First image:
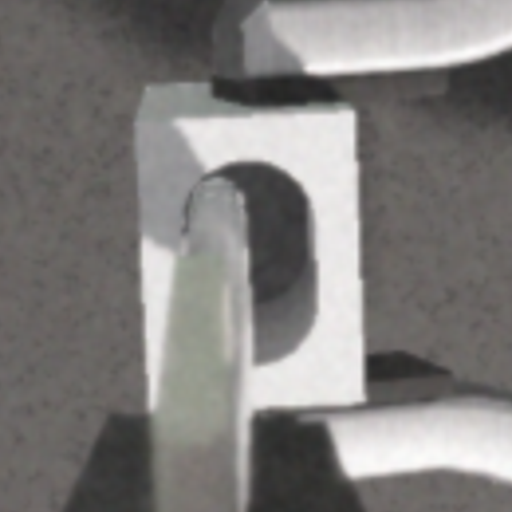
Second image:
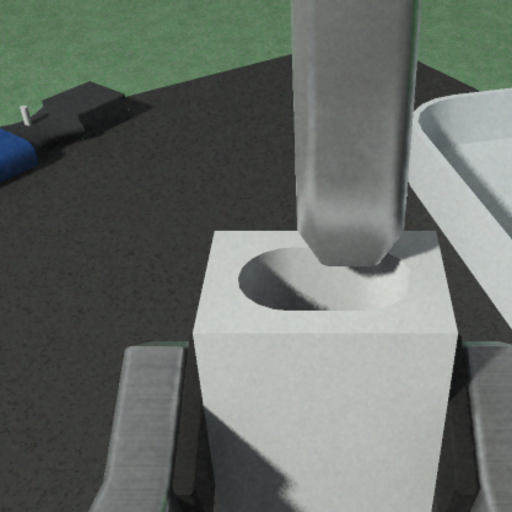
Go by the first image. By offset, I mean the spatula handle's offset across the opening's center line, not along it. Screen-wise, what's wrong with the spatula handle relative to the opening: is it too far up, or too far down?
It's too far up on the screen.

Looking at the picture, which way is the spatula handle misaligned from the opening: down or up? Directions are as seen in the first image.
Up

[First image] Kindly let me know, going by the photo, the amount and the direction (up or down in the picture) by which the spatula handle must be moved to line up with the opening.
Down, 3 mm

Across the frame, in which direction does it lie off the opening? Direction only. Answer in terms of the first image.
left
